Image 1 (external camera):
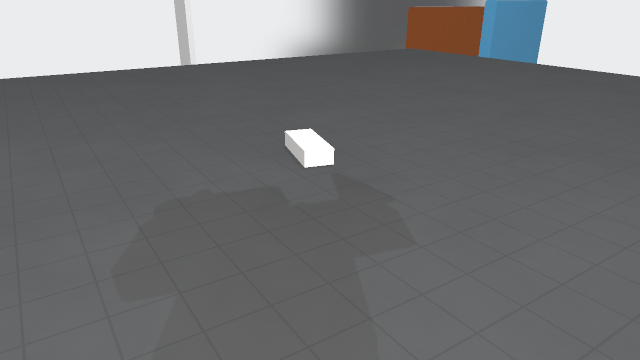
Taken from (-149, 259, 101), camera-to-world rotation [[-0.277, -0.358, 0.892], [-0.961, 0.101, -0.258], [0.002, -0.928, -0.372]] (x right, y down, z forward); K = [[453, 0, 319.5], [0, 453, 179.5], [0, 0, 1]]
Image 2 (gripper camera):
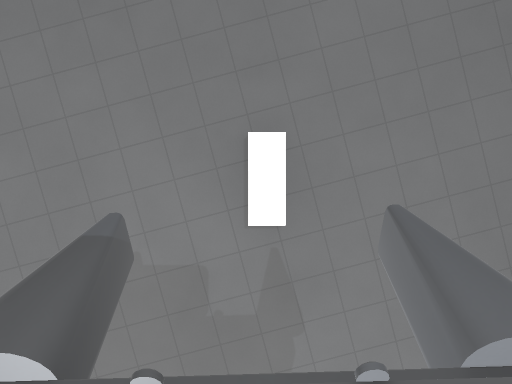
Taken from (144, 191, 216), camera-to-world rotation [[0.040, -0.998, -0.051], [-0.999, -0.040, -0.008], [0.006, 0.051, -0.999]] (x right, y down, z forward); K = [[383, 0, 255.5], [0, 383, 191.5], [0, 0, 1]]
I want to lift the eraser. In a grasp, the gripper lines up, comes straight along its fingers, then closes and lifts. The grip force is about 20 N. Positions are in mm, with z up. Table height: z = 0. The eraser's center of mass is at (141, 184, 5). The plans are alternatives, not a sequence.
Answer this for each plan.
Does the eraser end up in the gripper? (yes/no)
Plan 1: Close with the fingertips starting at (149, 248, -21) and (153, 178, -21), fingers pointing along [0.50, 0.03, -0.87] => no
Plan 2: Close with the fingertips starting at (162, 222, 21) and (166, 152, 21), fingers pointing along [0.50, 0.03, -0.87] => no
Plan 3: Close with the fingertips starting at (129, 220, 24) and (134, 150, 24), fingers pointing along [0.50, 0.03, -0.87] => no
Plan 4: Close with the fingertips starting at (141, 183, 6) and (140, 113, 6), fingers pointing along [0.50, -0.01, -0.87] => no
